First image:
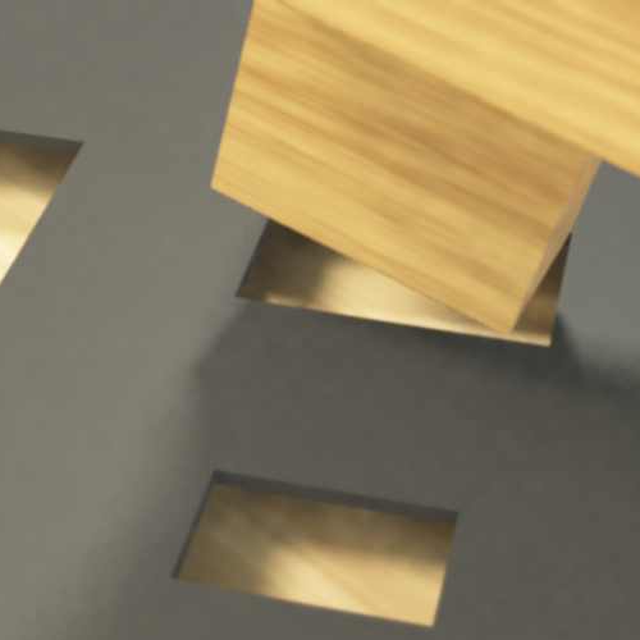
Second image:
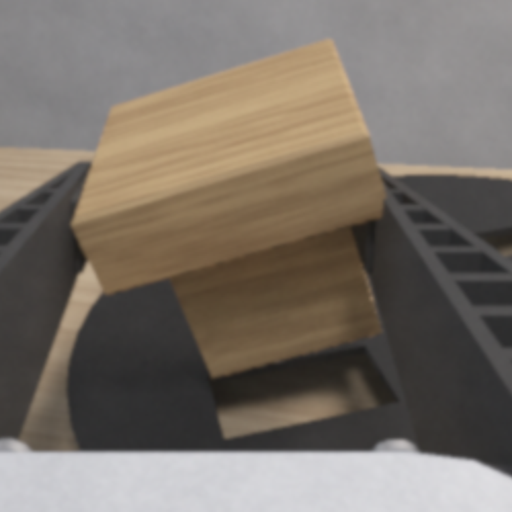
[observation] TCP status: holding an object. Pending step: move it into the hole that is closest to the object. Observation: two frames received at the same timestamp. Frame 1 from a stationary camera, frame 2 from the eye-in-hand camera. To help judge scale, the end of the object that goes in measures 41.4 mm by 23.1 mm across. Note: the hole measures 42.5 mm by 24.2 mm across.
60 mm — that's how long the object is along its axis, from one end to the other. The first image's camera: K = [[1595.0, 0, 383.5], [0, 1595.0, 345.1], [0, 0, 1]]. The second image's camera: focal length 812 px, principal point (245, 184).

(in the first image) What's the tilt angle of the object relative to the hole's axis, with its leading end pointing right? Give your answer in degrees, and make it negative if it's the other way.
-13.7
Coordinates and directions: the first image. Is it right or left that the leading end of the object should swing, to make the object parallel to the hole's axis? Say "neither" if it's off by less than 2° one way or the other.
right
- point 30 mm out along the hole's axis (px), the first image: (413, 78)
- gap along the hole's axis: 12.7 mm
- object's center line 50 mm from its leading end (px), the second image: (230, 155)
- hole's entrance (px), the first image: (407, 263)
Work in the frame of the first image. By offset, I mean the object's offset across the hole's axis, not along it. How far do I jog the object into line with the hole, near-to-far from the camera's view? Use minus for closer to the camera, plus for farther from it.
+6.6 mm
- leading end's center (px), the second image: (293, 329)
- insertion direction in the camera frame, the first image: [-0.02, 0.74, 0.68]
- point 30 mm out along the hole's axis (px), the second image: (293, 282)
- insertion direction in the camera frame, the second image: [0.08, 0.91, 0.40]
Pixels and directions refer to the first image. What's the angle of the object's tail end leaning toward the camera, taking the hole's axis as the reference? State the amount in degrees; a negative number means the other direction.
1.5
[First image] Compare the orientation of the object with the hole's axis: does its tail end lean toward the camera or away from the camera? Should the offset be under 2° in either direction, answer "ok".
ok
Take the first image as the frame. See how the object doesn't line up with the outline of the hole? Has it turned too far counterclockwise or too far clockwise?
clockwise
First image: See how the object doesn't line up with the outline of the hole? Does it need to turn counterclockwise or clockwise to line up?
counterclockwise
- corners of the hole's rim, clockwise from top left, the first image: (280, 190), (572, 232), (549, 345), (233, 296)
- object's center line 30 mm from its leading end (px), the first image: (457, 27)
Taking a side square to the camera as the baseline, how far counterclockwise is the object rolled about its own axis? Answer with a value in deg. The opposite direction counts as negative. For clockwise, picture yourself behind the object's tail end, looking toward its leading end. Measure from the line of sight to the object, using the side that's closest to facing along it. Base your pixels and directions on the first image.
-11.9
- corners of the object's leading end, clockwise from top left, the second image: (219, 323), (364, 284), (377, 334), (218, 376)
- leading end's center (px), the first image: (391, 219)
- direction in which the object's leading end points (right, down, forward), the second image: [0.30, 0.84, 0.44]
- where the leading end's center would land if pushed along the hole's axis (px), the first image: (389, 294)
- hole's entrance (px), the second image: (300, 388)
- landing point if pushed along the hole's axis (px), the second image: (296, 371)
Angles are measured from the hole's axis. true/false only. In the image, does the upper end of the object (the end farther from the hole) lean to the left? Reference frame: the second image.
true
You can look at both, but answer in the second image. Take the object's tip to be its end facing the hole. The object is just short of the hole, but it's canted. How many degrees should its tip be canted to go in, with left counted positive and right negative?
+13.1°
